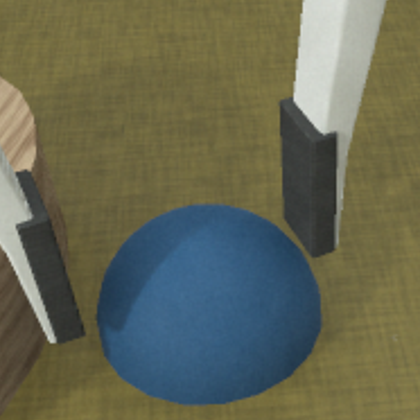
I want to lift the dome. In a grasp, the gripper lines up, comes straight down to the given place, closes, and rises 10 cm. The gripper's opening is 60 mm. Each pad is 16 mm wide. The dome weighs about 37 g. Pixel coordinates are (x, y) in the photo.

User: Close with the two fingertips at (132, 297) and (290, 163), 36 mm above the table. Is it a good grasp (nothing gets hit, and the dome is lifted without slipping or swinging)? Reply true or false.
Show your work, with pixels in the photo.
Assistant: Way in: clear.
Between the pads: nothing. They close 5 mm short of it.
Answer: false
